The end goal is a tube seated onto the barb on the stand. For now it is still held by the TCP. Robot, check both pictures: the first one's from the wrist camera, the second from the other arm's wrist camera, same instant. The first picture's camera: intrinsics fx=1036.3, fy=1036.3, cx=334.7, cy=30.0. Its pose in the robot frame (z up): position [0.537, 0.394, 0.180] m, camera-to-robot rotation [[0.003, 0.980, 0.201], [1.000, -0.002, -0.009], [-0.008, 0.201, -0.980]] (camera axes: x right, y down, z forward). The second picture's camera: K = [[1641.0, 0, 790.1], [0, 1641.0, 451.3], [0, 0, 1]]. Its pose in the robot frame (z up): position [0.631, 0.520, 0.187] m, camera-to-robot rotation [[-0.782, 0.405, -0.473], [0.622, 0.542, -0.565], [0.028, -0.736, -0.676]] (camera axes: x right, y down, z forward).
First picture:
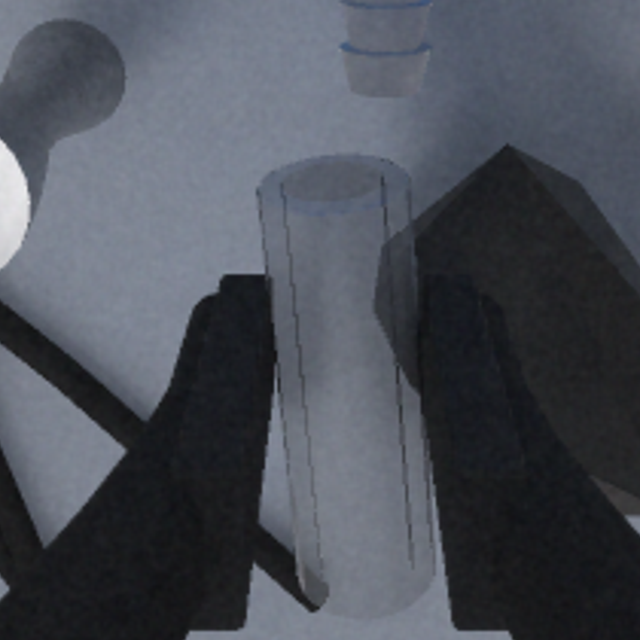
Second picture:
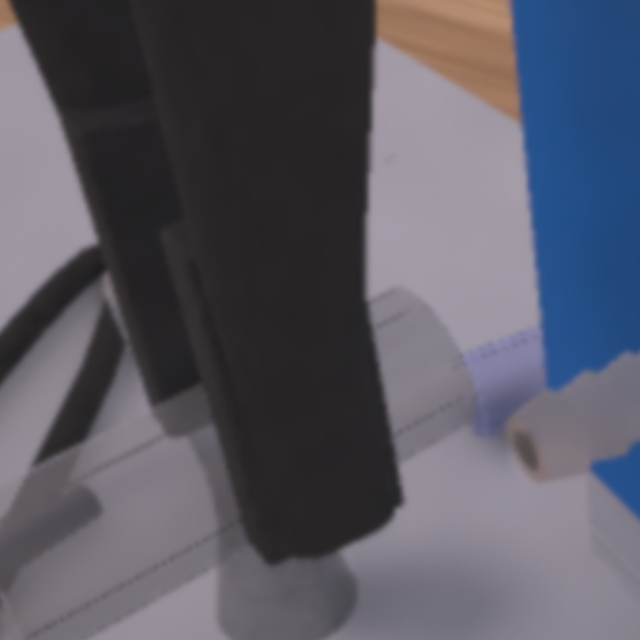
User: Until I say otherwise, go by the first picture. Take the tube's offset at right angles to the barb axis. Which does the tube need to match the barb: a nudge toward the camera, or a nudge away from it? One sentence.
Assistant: It needs a nudge away from the camera.
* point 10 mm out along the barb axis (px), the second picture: (446, 487)
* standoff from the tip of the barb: 6.7 mm
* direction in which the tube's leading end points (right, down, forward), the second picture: [0.73, -0.48, 0.49]
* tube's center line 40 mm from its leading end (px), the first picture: (361, 505)
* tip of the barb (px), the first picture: (384, 88)
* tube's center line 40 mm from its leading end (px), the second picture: (73, 547)
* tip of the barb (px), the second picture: (525, 450)
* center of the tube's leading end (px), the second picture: (431, 356)
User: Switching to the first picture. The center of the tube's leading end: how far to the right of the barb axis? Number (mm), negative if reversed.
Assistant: -5.8
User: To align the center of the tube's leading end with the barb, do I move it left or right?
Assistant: right
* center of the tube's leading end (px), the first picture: (332, 181)
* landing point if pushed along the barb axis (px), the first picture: (332, 120)
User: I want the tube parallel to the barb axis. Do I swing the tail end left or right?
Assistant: left
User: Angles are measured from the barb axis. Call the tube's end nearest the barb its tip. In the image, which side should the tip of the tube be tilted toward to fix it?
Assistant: Right
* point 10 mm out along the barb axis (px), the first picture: (384, 170)
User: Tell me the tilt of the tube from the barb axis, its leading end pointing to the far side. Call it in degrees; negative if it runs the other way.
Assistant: -2
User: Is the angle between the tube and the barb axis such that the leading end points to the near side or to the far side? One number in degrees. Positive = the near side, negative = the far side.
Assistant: 2
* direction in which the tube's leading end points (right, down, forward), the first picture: [-0.08, -0.97, -0.24]
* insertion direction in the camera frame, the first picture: [0.00, -0.98, -0.20]
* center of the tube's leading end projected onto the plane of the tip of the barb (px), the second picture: (486, 332)
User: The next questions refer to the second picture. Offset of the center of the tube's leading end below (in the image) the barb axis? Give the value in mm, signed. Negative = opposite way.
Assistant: -13.4
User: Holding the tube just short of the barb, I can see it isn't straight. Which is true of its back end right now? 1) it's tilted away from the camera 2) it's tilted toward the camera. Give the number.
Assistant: 2
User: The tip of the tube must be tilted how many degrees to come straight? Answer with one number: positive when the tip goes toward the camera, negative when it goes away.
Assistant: +2°
